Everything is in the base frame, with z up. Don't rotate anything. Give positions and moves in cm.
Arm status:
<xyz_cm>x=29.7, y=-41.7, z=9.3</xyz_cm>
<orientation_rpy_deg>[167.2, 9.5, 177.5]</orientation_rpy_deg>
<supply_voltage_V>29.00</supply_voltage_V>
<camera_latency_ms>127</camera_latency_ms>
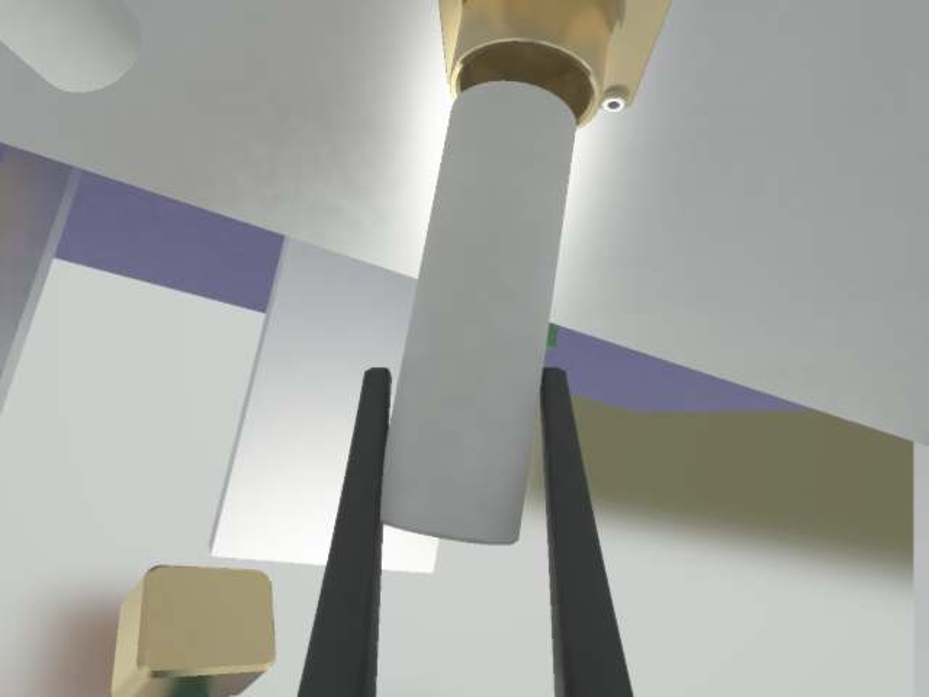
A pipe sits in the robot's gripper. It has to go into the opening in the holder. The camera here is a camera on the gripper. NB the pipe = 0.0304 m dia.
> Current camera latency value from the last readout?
127 ms
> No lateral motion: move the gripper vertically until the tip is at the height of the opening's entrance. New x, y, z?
x=29.7, y=-41.7, z=8.5
